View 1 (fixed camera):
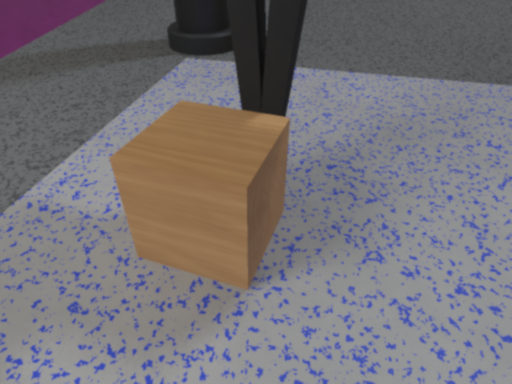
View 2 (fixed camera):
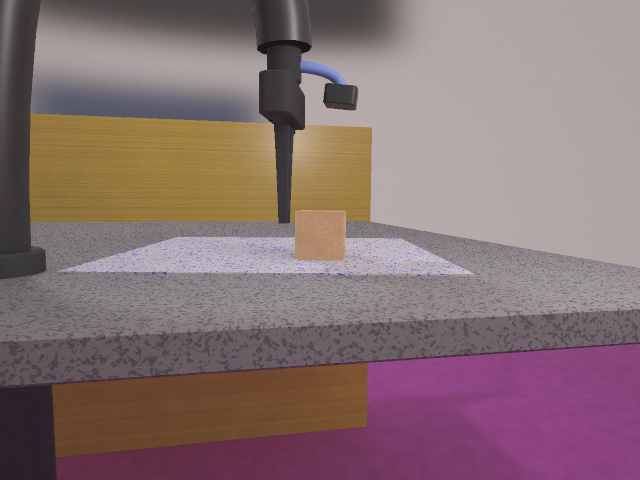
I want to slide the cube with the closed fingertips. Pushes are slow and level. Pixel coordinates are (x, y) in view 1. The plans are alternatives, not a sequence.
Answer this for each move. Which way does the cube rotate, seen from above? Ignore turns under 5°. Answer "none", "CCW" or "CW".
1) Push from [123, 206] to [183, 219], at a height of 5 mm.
none
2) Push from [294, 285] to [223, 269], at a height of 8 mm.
CW
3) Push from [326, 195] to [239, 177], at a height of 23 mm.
CCW
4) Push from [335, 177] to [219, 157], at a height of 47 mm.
none
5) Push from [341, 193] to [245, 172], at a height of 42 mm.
none
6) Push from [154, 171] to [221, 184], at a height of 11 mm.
CW
